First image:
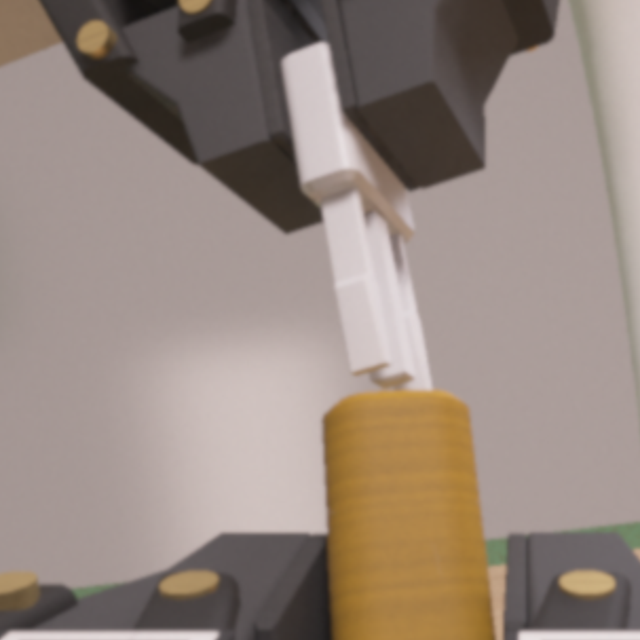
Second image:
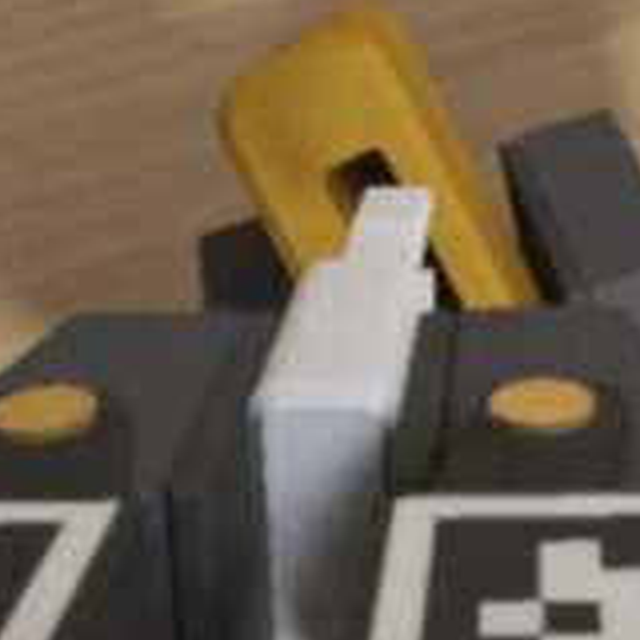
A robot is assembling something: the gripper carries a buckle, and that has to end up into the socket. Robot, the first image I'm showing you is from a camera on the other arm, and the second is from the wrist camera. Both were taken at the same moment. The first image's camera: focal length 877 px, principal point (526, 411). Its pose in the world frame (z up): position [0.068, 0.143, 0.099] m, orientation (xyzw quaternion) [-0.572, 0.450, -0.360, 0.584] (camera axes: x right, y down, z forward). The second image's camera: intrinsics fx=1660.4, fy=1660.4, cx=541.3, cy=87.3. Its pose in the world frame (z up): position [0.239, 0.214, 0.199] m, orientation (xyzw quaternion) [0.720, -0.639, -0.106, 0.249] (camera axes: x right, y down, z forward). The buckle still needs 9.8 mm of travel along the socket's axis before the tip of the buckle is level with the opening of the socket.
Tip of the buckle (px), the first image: (394, 383)
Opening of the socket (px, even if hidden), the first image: (398, 457)
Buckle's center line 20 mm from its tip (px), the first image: (367, 240)
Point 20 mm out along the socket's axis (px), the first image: (386, 312)
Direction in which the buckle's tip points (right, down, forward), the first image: [0.21, 0.94, -0.25]
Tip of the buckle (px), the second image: (401, 289)
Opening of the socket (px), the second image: (401, 259)
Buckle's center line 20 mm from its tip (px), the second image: (375, 400)
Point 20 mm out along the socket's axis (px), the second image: (392, 320)
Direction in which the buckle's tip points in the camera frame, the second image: [0.00, -0.23, 0.97]
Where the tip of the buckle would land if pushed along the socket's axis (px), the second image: (405, 262)
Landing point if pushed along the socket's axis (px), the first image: (400, 457)
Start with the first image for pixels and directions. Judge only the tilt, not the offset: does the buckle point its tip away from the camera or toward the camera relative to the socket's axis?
Away
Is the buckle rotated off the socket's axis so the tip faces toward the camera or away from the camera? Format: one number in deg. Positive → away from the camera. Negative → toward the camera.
+6
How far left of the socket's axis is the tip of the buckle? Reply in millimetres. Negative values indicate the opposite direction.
-0.2
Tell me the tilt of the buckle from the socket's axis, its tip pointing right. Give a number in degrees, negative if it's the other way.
+5
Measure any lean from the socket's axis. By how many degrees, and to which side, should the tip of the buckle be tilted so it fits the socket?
5° to the left
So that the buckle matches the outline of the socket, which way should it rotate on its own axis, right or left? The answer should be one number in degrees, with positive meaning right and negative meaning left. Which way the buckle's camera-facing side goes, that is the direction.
+26
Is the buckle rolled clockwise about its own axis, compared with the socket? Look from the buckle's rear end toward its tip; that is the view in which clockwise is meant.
Yes
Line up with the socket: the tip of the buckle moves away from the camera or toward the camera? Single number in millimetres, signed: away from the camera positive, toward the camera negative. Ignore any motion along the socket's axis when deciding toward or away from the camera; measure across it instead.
+0.3
